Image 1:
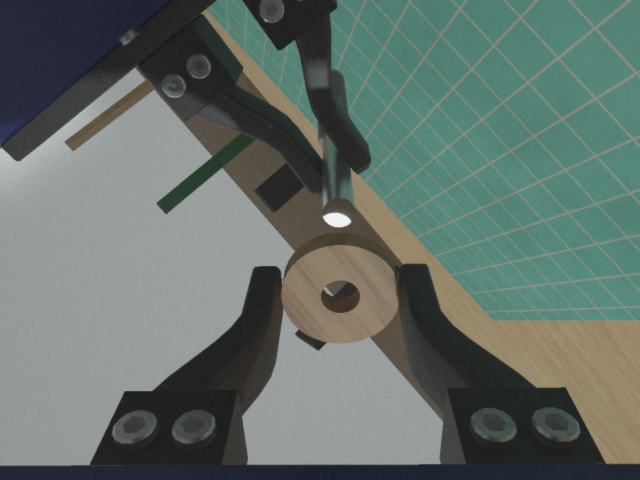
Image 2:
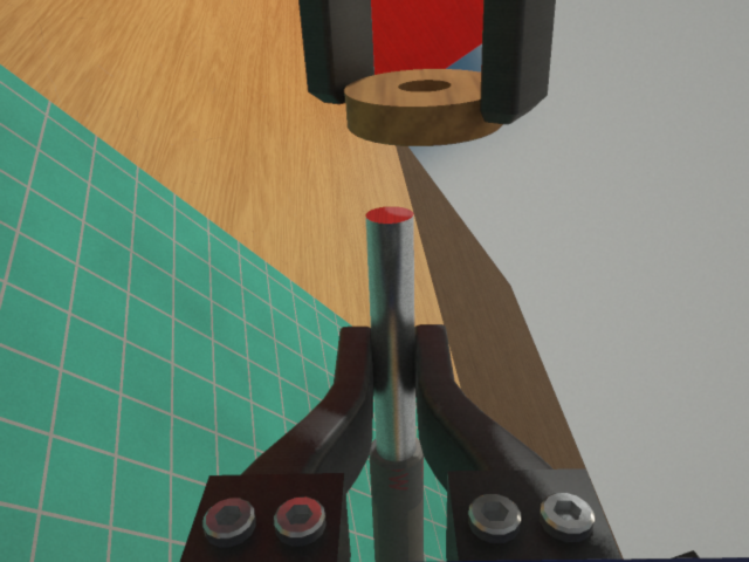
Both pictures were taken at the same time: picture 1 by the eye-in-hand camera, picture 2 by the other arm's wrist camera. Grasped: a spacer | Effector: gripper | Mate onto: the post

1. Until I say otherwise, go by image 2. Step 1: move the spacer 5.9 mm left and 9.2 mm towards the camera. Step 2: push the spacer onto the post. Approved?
Not yet. Tilt the spacer's back end 3° away from the camera, pivoting on its leading end. Then make that move, and slide it straight on.

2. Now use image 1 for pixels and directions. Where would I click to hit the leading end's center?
(340, 281)

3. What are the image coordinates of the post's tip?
(339, 212)

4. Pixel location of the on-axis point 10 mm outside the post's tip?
(340, 234)

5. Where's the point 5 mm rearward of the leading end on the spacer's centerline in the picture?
(340, 294)

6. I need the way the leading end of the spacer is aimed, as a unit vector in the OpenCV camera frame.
[0.03, -0.48, 0.88]

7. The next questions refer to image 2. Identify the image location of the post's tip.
(389, 214)

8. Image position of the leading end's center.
(424, 122)

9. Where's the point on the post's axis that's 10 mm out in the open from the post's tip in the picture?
(387, 152)

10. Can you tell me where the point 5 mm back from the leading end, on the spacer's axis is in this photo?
(424, 91)

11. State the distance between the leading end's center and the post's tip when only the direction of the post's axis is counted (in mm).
12.3 mm

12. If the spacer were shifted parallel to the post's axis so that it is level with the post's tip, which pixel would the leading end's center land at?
(425, 194)

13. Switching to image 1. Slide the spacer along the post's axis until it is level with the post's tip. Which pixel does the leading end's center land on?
(338, 252)
